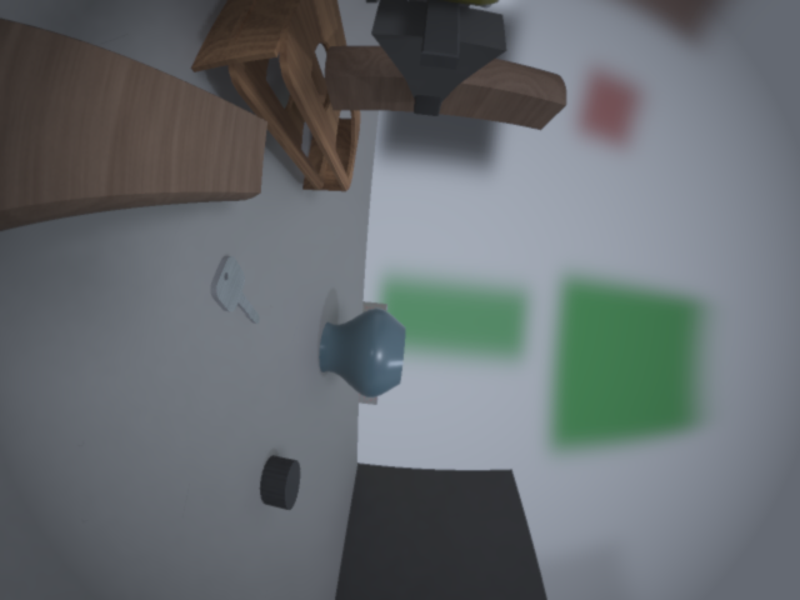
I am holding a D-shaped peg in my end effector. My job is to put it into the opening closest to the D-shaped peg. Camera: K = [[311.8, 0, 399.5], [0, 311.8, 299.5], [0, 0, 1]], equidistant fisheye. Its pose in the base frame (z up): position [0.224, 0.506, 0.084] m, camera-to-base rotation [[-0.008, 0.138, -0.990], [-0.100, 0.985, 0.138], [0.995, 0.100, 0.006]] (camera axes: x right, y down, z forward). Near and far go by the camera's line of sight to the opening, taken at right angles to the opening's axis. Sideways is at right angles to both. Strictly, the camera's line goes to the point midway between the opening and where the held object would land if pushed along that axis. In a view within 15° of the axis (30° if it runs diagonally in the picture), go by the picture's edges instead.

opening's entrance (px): [323, 77]
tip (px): [331, 79]
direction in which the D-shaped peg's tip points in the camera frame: [-1.00, -0.02, -0.06]
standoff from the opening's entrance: 3.4 mm
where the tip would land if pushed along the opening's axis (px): [324, 79]
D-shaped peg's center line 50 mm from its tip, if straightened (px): [436, 85]
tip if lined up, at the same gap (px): [330, 77]
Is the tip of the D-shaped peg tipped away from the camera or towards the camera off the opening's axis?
towards
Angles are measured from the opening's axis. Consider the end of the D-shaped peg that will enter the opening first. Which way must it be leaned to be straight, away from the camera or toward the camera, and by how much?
Away from the camera, 5°
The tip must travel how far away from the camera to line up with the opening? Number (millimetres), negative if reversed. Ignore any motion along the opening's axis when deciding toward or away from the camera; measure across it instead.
-1.4
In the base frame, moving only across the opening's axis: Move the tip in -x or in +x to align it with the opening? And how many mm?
+x, 1.9 mm
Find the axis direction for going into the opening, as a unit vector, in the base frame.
[0.00, 0.00, -1.00]
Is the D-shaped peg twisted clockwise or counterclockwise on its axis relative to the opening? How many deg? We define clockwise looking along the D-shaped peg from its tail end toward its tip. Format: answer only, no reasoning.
0°
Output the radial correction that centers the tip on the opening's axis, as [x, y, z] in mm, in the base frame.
[1.9, -0.3, 0.0]
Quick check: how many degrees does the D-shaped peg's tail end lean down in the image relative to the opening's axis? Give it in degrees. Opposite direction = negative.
-1
